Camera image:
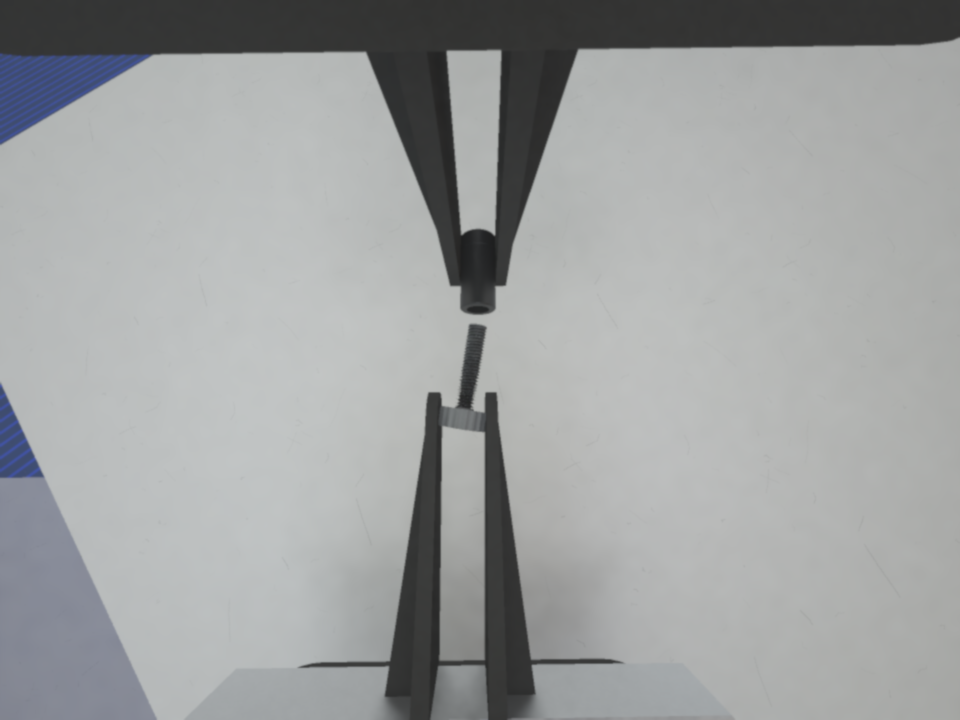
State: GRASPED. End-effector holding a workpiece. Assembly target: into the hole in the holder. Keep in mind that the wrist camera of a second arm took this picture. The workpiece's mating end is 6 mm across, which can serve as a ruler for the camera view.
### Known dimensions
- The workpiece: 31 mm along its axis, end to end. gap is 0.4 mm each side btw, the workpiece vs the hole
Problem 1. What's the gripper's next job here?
Swing the workpiece's tail end 9 deg to the right and 4 deg nearer to the camera, pivoting on its leading end. Move the workpiece 2.2 mm nearer to the camera. Then push it straight in.
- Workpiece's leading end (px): [477, 325]
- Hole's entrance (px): [478, 309]
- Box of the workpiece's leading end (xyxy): [468, 323, 487, 328]
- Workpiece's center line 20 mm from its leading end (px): [467, 390]
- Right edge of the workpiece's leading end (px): [487, 327]
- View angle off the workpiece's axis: 78 deg
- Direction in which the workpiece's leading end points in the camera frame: [0.16, -0.98, 0.13]
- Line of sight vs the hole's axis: 71 deg
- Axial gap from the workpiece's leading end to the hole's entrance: 4.4 mm
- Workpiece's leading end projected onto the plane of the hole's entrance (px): [477, 312]
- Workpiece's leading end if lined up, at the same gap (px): [478, 323]
